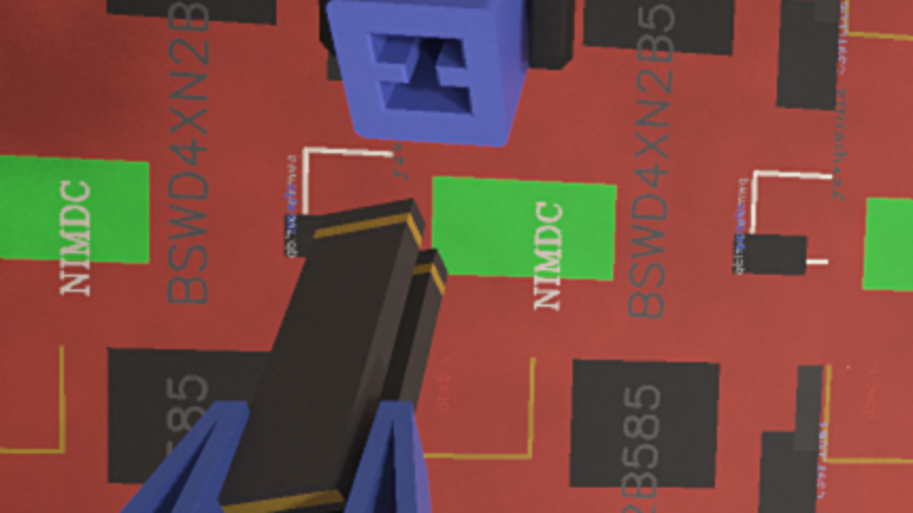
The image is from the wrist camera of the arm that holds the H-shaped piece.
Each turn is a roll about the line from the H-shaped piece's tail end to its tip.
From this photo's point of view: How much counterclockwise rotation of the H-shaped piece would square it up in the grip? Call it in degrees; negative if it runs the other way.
-12
